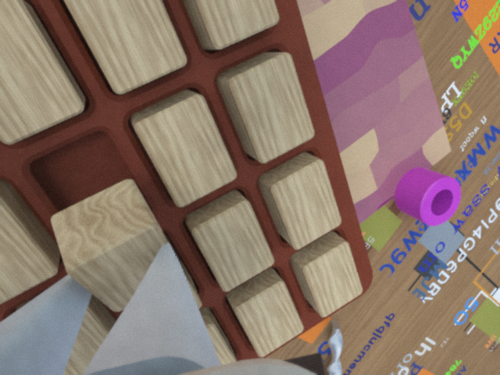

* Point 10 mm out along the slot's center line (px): (95, 202)

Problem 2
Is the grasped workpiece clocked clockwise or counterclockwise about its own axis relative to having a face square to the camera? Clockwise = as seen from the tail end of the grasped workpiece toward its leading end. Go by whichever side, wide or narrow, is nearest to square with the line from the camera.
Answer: Counterclockwise
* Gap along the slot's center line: 0.0162 m
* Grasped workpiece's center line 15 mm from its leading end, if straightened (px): (114, 243)
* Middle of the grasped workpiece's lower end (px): (112, 224)
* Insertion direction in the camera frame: [-0.36, -0.32, 0.88]

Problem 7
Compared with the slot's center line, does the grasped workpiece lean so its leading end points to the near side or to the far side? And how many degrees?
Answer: 25.4° to the near side

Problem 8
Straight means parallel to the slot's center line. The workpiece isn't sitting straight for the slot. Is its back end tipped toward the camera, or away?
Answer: Away
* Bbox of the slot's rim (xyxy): [22, 127, 156, 252]
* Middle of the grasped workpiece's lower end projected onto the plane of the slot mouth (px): (111, 208)
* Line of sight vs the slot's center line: 19.5°

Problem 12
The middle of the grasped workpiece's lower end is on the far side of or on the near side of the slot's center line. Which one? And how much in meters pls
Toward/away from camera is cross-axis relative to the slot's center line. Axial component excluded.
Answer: 0.0066 m to the far side

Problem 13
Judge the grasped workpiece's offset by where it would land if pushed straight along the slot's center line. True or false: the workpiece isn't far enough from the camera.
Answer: False
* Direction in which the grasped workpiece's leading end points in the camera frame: [-0.51, -0.66, 0.54]
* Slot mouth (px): (95, 192)

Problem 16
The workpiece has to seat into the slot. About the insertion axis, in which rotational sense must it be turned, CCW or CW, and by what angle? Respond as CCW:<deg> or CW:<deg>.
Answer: CCW:2.2
